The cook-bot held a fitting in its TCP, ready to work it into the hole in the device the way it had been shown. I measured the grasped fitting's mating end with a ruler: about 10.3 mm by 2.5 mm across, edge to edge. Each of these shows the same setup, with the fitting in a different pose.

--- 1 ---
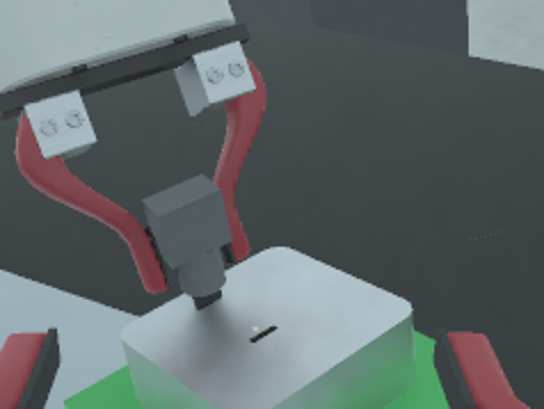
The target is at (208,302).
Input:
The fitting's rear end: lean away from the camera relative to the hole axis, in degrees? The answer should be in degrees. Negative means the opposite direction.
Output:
-6
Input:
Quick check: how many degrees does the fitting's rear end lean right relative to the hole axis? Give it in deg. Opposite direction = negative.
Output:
-2
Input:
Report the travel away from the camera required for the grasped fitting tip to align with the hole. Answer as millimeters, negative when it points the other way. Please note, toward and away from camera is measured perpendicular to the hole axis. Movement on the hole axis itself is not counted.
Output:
0.1
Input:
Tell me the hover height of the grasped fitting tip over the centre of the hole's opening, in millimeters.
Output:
0.6

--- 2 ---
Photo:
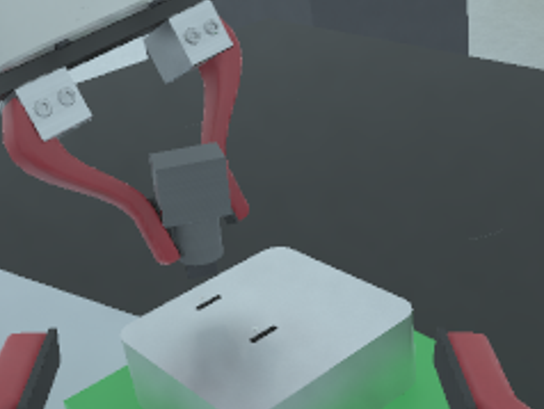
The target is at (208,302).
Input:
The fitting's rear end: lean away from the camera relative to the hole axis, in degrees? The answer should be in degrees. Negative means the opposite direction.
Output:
-1
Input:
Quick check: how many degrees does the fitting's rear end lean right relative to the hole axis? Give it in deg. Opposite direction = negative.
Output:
3
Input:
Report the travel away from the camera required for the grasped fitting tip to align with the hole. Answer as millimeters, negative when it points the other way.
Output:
-0.1
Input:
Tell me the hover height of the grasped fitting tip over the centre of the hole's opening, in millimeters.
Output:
11.2

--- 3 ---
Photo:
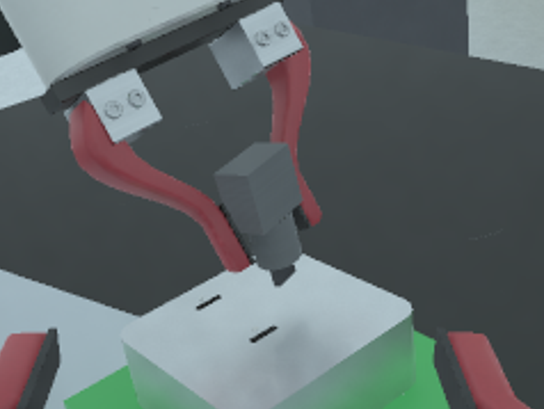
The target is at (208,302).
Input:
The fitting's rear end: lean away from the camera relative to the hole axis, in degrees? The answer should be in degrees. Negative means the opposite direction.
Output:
2
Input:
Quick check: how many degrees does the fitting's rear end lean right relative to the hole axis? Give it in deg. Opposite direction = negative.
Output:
-6
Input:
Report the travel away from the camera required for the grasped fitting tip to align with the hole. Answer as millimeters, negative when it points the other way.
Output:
9.8
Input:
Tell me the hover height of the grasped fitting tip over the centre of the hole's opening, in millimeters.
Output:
10.0

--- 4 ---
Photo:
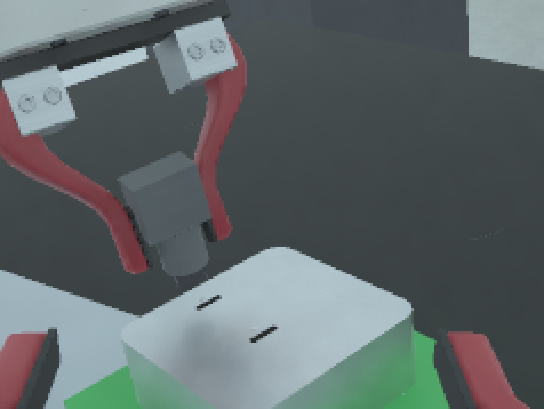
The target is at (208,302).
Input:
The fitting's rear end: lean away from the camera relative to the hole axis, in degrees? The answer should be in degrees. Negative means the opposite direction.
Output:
-3
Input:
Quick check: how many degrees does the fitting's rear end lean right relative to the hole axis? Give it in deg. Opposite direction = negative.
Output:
-5
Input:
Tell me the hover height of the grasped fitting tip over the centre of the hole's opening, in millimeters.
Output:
8.7

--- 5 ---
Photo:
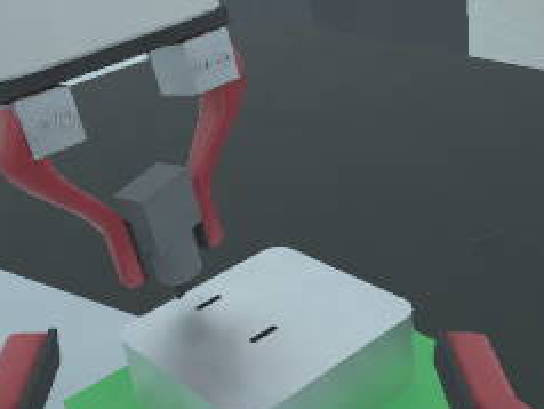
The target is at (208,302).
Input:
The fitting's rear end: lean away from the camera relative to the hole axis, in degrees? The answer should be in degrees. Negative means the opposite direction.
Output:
-3
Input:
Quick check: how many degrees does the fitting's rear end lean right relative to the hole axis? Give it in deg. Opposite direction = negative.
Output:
-5
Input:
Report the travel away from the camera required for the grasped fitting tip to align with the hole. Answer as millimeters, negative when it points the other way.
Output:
-3.6
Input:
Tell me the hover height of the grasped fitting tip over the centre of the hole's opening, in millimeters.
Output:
4.5
